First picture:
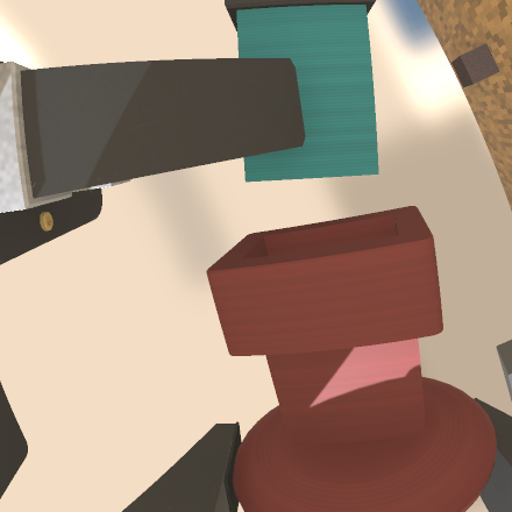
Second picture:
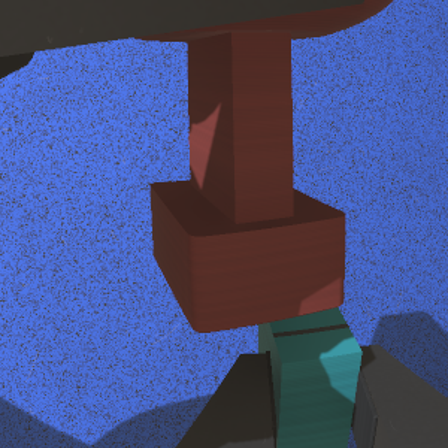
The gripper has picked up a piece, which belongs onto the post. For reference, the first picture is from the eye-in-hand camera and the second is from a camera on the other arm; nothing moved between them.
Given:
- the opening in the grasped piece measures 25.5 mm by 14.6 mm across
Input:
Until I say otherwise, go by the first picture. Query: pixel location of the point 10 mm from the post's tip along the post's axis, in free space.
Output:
(312, 224)
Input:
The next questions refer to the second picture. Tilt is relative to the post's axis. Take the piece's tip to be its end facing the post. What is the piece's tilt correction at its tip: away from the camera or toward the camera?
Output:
The tip needs 9° away from the camera.
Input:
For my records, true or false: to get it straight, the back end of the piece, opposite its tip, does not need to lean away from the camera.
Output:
True
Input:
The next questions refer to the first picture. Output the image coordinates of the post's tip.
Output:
(310, 175)
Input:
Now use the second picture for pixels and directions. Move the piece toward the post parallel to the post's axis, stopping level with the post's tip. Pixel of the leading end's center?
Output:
(237, 321)
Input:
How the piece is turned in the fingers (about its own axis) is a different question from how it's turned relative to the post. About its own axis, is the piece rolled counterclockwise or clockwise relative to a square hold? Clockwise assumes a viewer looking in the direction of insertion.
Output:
Counterclockwise
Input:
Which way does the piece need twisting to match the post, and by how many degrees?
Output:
Clockwise, 12°
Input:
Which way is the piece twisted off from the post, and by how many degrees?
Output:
Counterclockwise, 12°
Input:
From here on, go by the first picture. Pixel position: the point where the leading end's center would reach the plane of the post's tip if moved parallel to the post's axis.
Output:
(320, 180)
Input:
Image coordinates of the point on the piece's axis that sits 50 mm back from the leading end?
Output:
(362, 448)
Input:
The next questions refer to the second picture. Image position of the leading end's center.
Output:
(237, 279)
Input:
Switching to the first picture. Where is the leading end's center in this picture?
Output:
(322, 236)
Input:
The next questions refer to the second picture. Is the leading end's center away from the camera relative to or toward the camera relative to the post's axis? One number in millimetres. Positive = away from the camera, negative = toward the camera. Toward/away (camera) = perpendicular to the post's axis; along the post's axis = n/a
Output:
-2
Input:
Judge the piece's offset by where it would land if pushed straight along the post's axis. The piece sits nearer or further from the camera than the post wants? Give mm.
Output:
Nearer, 2 mm.
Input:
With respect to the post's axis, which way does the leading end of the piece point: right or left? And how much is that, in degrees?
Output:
Right, 1 deg
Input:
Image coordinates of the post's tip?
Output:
(305, 317)
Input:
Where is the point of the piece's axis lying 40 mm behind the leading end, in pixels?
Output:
(232, 56)
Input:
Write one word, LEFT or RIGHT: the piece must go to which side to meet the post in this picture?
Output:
RIGHT
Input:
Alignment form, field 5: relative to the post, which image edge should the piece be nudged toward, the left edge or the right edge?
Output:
Right edge
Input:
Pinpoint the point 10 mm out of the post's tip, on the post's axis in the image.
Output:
(308, 274)
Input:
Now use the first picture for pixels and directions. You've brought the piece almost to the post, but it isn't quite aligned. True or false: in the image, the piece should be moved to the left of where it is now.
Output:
True
